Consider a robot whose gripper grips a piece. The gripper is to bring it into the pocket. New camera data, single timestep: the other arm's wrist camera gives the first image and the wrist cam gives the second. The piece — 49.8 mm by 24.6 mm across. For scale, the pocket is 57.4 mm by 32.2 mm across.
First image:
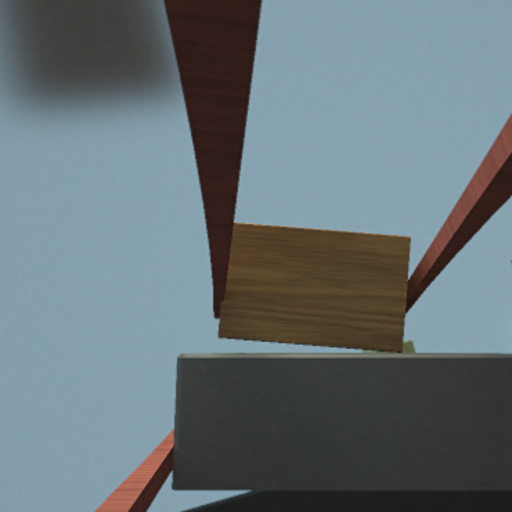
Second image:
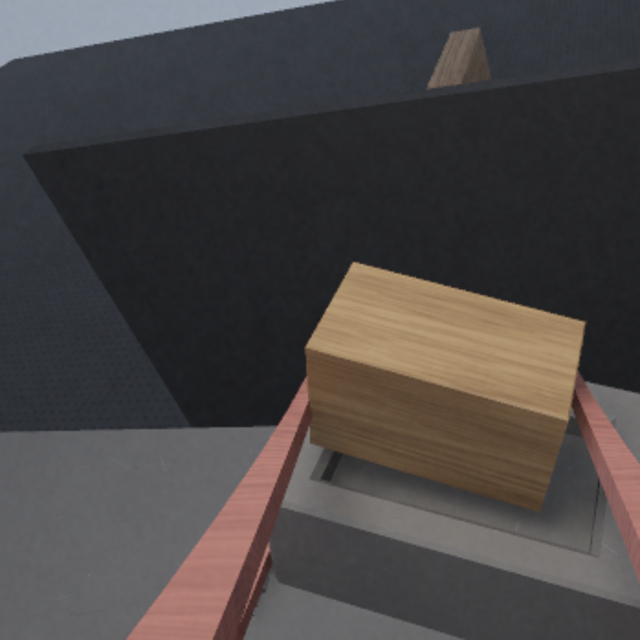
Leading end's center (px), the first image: (313, 343)
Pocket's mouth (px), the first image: (338, 353)
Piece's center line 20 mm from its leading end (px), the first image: (319, 275)
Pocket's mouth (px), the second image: (470, 446)
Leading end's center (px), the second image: (438, 429)
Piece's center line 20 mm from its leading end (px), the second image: (446, 371)
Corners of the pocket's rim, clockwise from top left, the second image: (373, 365), (608, 420), (591, 547), (319, 474)
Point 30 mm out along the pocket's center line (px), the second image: (476, 349)
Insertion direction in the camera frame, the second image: [-0.03, 0.82, 0.57]
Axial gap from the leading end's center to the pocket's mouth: 2.7 mm
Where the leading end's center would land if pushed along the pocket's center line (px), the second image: (438, 437)
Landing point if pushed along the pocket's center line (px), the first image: (313, 353)
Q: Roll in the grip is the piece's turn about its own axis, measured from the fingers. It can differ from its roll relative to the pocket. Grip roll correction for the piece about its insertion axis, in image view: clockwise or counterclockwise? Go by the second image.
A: counterclockwise
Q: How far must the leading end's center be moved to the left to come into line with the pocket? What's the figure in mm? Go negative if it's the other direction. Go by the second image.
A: -7.2
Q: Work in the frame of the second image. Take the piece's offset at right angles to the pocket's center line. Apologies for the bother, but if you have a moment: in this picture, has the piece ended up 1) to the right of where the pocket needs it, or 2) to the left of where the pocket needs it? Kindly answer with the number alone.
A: 2
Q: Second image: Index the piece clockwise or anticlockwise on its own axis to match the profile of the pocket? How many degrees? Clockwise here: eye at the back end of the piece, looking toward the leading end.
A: Clockwise, 1 degree
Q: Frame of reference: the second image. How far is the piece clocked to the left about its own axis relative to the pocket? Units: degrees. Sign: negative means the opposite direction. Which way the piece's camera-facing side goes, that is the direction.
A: -1
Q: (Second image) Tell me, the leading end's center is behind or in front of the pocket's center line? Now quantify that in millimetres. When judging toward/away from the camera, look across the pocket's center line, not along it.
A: Behind, 1.9 mm
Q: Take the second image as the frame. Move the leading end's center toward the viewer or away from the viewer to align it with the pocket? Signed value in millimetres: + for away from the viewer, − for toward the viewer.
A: -1.9
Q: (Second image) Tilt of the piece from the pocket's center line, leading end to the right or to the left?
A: Left
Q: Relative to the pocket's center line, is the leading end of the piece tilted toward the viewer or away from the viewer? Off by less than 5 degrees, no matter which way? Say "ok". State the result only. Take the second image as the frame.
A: ok
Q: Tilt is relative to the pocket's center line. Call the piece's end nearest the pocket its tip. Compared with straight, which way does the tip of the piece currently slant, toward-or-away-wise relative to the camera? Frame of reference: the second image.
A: Away from the camera
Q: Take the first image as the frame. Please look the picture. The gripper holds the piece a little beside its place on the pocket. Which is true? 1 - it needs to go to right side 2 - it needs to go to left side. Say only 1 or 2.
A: 1
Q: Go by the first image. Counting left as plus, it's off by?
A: 7.4 mm
